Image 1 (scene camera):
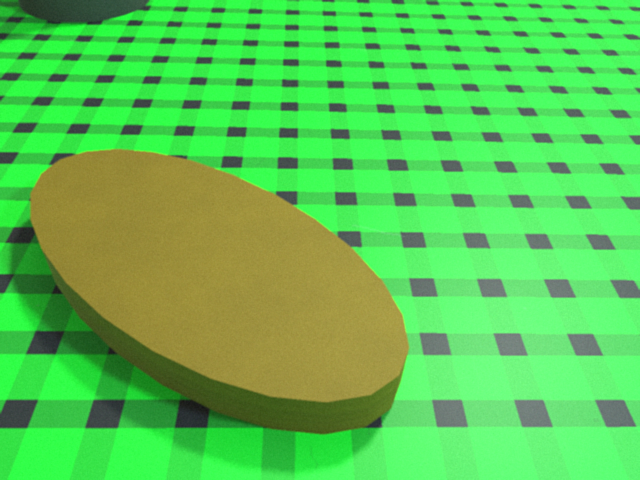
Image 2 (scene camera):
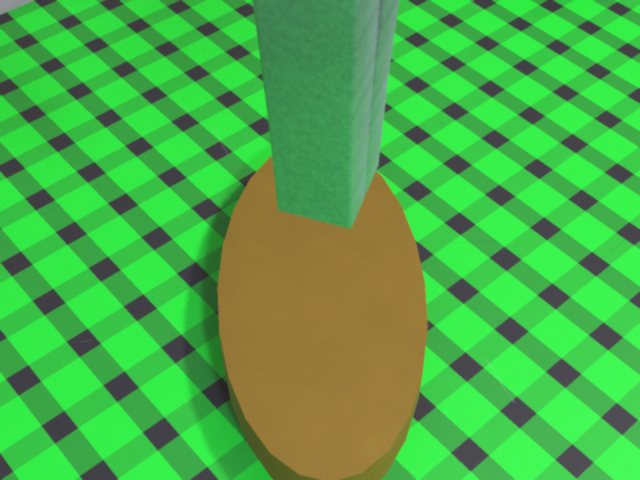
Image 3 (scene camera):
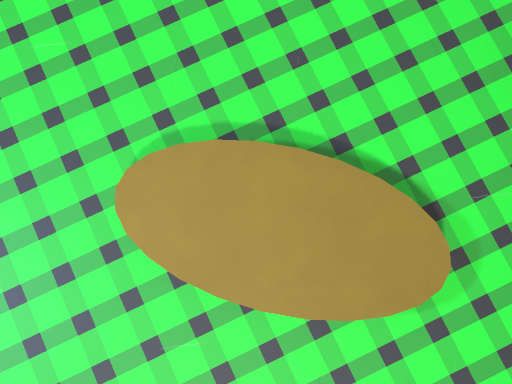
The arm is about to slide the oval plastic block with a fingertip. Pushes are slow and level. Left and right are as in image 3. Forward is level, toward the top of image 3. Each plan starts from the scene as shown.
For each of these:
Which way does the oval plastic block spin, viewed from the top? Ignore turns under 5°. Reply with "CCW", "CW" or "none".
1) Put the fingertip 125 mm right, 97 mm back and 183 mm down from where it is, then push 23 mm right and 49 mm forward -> CCW
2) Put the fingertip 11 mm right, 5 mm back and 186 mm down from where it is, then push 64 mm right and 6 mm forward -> CW
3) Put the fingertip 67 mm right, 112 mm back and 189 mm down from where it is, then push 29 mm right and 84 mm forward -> CW
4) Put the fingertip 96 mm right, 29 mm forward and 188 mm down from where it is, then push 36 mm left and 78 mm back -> CCW
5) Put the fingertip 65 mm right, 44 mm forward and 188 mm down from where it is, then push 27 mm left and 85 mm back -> CCW
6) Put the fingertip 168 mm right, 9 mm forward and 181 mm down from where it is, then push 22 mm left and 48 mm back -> CW
